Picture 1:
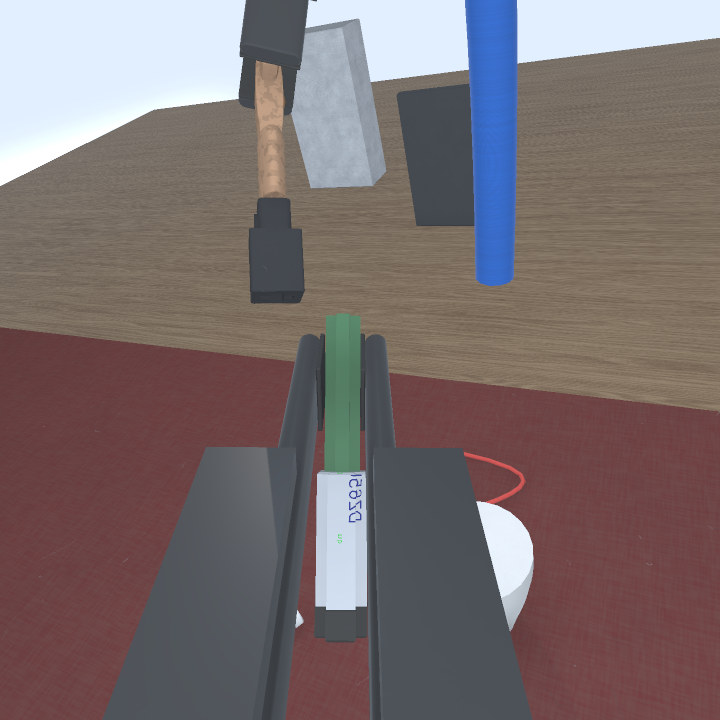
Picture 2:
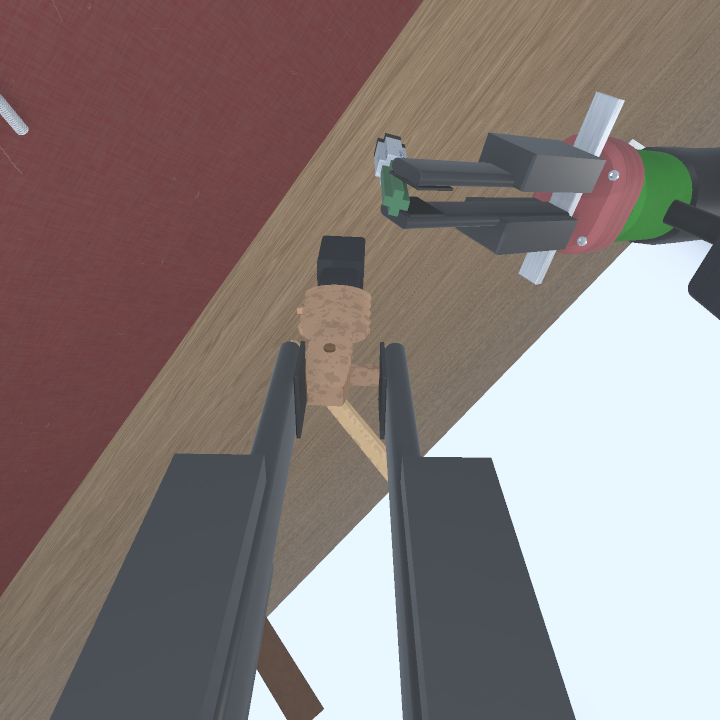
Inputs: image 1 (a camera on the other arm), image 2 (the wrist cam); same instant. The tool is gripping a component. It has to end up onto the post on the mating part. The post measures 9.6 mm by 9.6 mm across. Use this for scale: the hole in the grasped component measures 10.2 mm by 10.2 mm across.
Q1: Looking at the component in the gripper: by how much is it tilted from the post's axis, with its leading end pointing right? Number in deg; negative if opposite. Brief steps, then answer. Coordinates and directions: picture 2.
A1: Leading end at [343, 255]
50 mm back along its center line: [333, 329]
If it were straight, that would be at [337, 321]
The difference has a component of 4.0 px left
At about 3.29 px/mm, that's 4.0 / 3.29 = 1.2 mm
Its rear end leans asin(1.2 / 50) = 1° that way, so its leading end points right
Answer: 1
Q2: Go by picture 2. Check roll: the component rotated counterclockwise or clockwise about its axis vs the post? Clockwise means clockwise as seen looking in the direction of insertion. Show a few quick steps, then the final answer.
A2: Across its leading end, its midline runs from [322, 254] to [364, 256]
Matched to the post, that would run from [322, 251] to [364, 260]
So it's rolled about 11° counterclockwise
Answer: Counterclockwise
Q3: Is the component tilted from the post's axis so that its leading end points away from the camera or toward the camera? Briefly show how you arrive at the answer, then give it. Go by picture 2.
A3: Leading end at [343, 255]
50 mm back along its center line: [333, 329]
If it were straight, that would be at [337, 321]
The difference has a component of 8.5 px away from the camera
At about 2.86 px/mm, that's 8.5 / 2.86 = 3.0 mm
Its rear end leans asin(3.0 / 50) = 3° that way, so its leading end points toward the camera
Answer: Toward
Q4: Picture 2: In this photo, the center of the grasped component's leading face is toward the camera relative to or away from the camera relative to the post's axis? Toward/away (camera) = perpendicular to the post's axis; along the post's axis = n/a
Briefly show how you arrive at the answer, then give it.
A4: Picture 2: leading end at [343, 255], post at [396, 203]
Picture 1: leading end at [277, 297], post at [343, 317]
Let g be the gap along the axis, d the offset away from picture 2's camera, and s the offset to the right in picture 2
s ≈ -19.8 mm
In picture 2 it looks 15.9 mm out along the axis: 0.31 g + 0.94 d + 0.14 s = 15.9
In picture 1 it looks 5.8 mm out along the axis: 0.98 g + 0.04 d + 0.19 s = 5.8
Solving: g = 9.1 mm, d = 16.9 mm
Answer: Away
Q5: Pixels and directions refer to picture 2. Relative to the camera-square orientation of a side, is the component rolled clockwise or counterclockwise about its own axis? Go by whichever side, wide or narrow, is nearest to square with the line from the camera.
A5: Counterclockwise
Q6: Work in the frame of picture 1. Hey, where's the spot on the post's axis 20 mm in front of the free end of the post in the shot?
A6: [343, 248]
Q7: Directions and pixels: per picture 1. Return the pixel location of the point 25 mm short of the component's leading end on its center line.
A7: [273, 221]
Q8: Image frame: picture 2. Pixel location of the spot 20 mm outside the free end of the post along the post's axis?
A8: [398, 221]
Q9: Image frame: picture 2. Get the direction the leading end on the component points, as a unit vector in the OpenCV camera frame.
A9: [0.04, -0.60, 0.80]
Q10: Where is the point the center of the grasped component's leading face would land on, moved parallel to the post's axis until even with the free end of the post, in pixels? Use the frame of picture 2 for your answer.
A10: [344, 246]
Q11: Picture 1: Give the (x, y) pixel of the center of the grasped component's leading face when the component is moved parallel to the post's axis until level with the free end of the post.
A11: [276, 326]
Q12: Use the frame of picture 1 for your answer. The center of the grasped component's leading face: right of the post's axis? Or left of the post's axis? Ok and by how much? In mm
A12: 19.8 mm left
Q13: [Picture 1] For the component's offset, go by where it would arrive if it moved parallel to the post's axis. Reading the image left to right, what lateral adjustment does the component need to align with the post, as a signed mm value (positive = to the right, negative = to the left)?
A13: +19.8 mm
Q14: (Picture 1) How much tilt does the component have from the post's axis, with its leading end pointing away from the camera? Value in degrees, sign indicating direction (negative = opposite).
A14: -1
